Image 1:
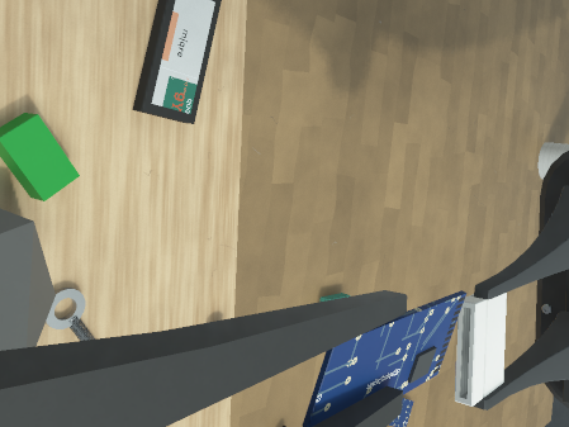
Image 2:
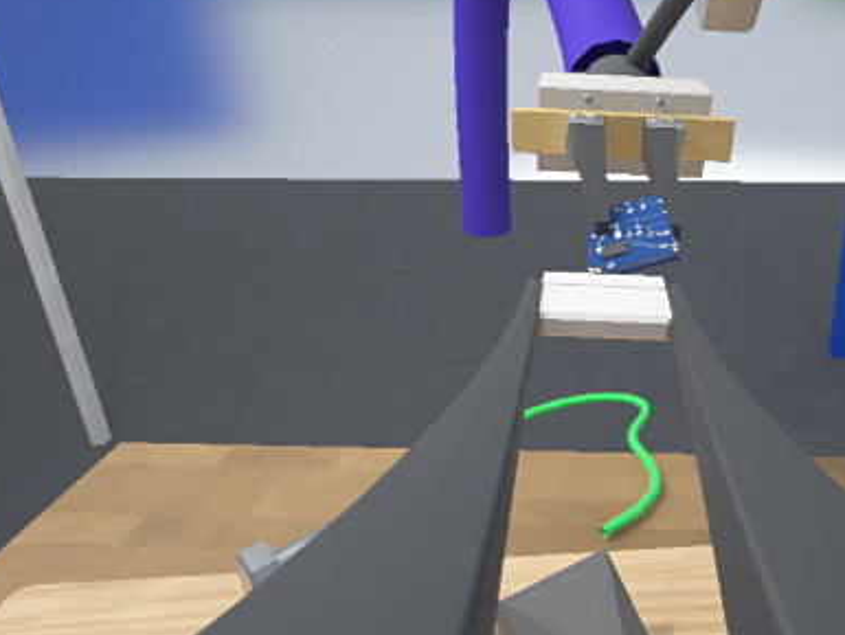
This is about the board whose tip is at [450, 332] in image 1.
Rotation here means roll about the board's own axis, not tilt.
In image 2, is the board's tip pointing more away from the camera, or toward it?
Toward
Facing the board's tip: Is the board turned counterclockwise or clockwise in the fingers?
Counterclockwise
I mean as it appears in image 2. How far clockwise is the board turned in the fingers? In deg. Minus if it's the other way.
-18
